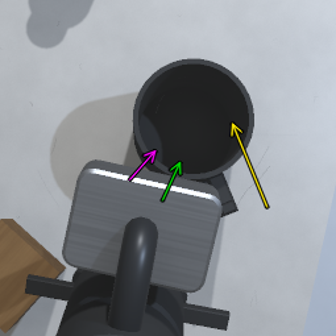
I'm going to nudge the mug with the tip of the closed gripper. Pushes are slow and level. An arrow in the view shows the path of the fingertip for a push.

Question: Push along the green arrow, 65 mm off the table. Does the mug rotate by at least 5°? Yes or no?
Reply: No
